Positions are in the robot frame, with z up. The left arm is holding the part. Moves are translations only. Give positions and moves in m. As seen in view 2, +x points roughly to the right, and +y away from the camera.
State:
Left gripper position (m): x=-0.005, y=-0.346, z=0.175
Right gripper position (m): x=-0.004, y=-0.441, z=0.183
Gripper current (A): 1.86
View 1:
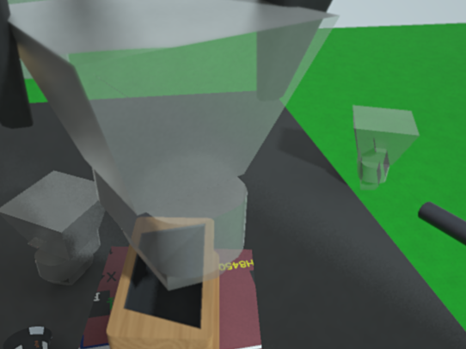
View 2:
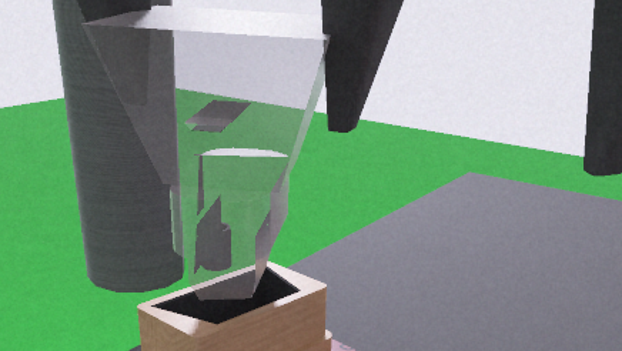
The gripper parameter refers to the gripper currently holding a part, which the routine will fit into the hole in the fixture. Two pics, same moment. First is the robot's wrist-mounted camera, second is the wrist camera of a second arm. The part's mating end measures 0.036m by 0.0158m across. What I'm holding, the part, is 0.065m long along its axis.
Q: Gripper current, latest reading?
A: 1.86 A
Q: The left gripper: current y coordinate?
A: -0.346
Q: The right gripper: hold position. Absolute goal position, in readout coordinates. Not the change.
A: x=-0.004, y=-0.441, z=0.183
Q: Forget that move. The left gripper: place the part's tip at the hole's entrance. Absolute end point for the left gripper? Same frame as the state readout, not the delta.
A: x=-0.005, y=-0.346, z=0.170
